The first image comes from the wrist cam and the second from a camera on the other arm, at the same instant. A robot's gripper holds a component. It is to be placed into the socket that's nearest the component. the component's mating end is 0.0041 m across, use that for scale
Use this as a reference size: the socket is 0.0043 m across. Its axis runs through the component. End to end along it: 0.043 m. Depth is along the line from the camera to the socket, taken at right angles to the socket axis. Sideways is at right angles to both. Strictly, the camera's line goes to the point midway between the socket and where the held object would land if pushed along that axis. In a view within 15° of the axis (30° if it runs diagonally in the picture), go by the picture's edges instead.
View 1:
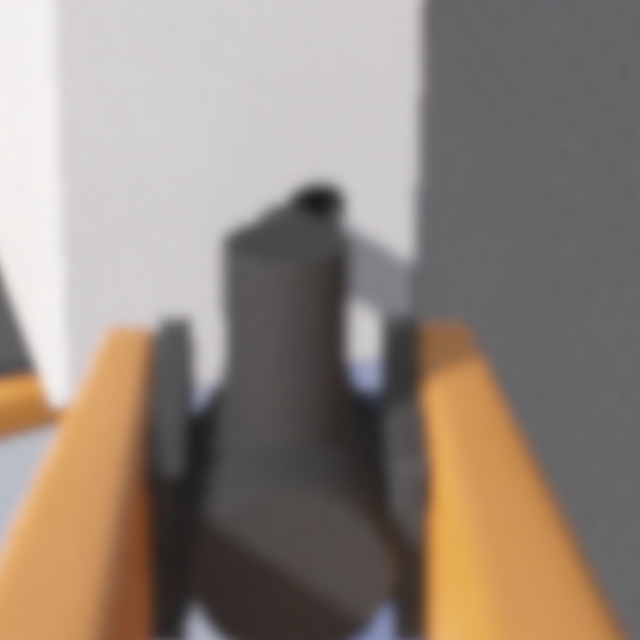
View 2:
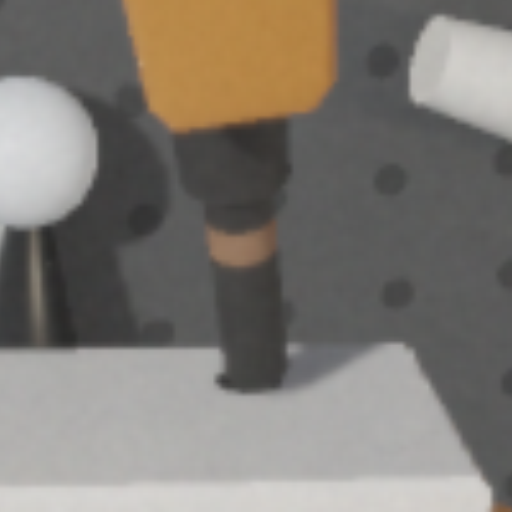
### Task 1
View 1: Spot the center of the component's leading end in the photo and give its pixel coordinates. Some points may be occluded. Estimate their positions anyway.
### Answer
(285, 232)
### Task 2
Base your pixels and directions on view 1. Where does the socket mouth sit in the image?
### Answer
(314, 211)
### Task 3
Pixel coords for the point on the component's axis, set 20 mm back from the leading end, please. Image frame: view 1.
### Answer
(287, 369)
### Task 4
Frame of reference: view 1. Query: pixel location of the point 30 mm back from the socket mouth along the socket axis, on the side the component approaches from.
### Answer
(478, 487)
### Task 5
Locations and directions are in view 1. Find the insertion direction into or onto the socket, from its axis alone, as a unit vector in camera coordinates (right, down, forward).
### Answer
[-0.26, -0.43, 0.86]
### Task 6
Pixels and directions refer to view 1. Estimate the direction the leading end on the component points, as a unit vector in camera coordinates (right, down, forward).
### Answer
[0.01, -0.30, 0.95]
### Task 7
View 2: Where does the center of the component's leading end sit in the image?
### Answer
(256, 369)
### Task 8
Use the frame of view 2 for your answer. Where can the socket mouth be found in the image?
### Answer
(247, 381)
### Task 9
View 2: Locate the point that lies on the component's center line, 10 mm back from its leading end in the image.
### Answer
(242, 237)
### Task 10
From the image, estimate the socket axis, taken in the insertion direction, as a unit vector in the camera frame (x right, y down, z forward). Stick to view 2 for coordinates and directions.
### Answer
[0.02, 0.95, 0.32]
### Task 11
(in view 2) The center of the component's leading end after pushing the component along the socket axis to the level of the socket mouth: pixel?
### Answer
(255, 395)
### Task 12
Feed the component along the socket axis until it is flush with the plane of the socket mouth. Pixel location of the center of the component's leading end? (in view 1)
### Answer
(277, 218)
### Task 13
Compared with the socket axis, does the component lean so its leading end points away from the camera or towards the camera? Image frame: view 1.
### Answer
away
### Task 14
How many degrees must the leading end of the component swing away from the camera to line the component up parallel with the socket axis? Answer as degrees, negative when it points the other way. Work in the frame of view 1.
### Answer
-15
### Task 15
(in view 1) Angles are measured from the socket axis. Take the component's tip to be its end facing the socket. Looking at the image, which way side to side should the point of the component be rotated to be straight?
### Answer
Left
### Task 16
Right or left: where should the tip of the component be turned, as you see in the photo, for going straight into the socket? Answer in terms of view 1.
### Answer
left
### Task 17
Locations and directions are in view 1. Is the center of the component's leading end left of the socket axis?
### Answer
yes
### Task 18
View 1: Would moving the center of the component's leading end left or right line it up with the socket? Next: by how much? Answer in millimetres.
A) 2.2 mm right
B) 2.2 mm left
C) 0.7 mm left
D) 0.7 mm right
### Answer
A
